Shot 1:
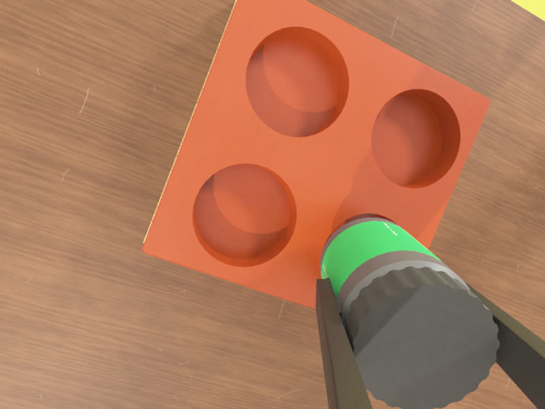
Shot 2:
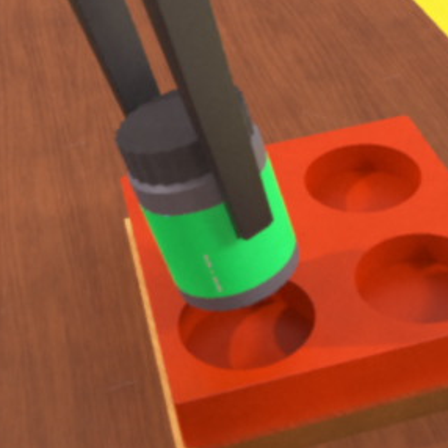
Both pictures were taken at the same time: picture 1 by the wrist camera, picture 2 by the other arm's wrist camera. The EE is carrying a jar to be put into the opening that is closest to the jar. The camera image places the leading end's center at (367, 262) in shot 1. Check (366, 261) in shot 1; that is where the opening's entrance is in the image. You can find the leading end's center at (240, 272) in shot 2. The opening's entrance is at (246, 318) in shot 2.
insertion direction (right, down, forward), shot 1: [-0.18, -0.12, 0.98]
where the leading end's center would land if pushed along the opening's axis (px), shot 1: (353, 253)
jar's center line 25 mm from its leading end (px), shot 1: (383, 286)
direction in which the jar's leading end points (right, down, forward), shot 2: [0.28, 0.76, 0.59]
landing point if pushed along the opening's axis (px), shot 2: (244, 303)

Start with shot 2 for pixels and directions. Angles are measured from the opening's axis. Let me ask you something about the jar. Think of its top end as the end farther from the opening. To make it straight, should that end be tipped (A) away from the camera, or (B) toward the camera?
B

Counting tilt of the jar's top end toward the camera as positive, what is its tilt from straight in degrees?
-5.6°
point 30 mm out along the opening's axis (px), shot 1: (395, 279)
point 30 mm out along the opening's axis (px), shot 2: (237, 257)

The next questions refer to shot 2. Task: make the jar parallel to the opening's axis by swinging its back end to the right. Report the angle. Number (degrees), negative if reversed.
11.1

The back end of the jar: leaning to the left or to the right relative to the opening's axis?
left

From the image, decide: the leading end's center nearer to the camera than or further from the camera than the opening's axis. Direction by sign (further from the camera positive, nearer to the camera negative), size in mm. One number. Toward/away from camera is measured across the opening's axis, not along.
8.5

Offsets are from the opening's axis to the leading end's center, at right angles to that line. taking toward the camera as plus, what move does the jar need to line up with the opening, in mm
+8.5 mm
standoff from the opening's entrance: 15.8 mm
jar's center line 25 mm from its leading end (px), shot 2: (218, 217)
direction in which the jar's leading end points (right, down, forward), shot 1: [0.00, -0.24, 0.97]

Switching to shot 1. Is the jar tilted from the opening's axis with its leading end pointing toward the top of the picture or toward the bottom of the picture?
up

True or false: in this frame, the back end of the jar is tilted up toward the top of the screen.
False

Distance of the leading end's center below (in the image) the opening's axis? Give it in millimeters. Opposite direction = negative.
-4.3
